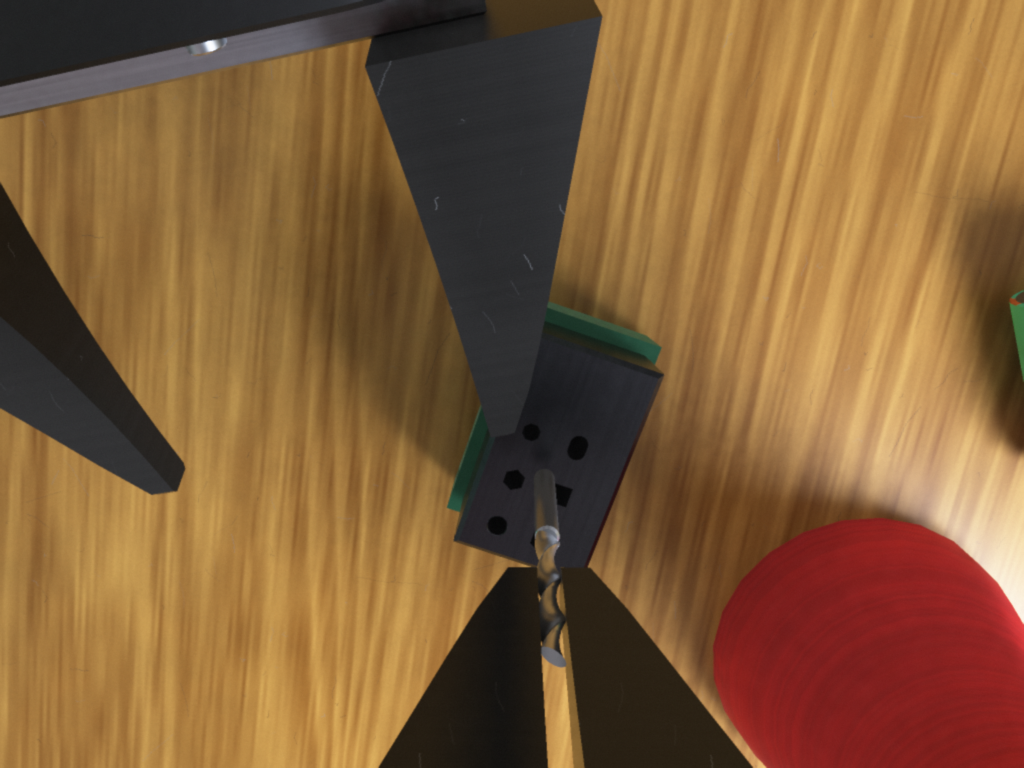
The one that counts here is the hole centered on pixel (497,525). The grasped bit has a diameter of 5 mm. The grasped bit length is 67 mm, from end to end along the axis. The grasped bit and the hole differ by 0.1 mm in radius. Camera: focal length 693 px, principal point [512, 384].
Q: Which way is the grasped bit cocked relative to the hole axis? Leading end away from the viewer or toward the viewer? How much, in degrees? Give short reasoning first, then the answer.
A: Leading end at [544, 477]
50 mm back along its center line: [550, 593]
If it were straight, that would be at [552, 574]
The difference has a component of 19.2 px away from the viewer
At about 5.28 px/mm, that's 19.2 / 5.28 = 3.6 mm
Its back end leans asin(3.6 / 50) = 4° that way, so its leading end points toward the viewer
Answer: toward, 4°
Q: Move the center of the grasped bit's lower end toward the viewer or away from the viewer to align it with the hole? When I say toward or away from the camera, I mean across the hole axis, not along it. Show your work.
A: Leading end at [544, 477], hole at [497, 525]
Gap along the axis ≈ 8.5 mm
Pushed straight in, it lands at [543, 466]
Its miss has a component of 60.1 px toward the viewer
Scale that way ≈ 3.65 px/mm
Offset = 60.1 / 3.65 = 16.5 mm
Answer: away
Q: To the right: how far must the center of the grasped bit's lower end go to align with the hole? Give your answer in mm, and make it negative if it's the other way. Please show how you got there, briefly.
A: Leading end at [544, 477], hole at [497, 525]
Gap along the axis ≈ 8.5 mm
Pushed straight in, it lands at [543, 466]
Its miss has a component of 45.2 px to the right
Scale that way ≈ 3.86 px/mm
Offset = 45.2 / 3.86 = 11.7 mm
Answer: -11.7
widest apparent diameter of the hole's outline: 20 px
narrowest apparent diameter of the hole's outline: 19 px
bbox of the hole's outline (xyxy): [487, 516, 507, 535]
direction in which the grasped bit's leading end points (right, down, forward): [0.02, -0.27, 0.96]
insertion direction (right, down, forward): [0.02, -0.20, 0.98]
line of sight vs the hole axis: 23°
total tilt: 4°
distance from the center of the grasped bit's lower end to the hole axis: 20.2 mm
